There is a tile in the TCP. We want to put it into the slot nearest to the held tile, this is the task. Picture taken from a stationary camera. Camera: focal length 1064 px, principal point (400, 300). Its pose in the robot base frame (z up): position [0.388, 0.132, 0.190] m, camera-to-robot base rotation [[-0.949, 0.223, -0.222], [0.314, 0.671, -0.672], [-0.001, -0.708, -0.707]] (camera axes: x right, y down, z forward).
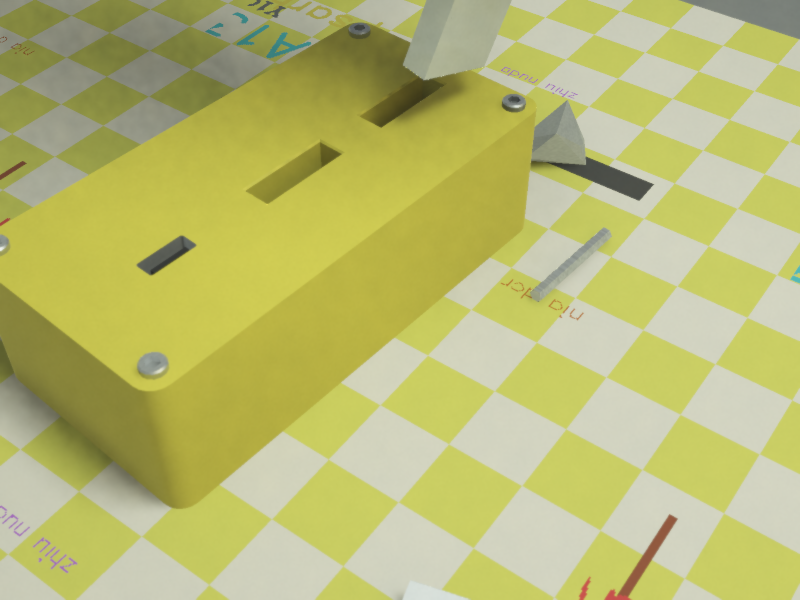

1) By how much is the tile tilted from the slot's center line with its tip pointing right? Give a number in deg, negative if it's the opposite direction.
-19

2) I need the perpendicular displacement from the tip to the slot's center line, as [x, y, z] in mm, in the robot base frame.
[7.7, -8.1, 0.0]

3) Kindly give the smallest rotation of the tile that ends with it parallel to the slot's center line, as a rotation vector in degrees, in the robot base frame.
[-1, 20, 0]

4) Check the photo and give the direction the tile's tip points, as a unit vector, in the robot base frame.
[0.34, 0.02, -0.94]

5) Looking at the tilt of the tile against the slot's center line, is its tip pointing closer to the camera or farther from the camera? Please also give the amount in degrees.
closer, 8°

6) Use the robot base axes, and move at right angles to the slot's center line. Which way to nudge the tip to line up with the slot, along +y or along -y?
-y

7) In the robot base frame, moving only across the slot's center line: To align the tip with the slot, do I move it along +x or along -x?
+x

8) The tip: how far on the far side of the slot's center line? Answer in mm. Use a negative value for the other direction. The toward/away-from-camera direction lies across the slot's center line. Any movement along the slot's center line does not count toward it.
-5.1

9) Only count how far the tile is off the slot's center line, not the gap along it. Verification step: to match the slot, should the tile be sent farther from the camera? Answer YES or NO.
YES
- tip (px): (444, 66)
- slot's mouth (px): (402, 98)
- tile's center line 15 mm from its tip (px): (466, 8)
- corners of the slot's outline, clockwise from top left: (358, 114), (422, 73), (444, 83), (381, 126)
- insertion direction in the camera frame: [0.00, 0.71, 0.71]
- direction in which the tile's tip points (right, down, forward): [-0.32, 0.75, 0.58]
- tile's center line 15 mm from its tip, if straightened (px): (446, 9)
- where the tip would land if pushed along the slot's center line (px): (442, 111)
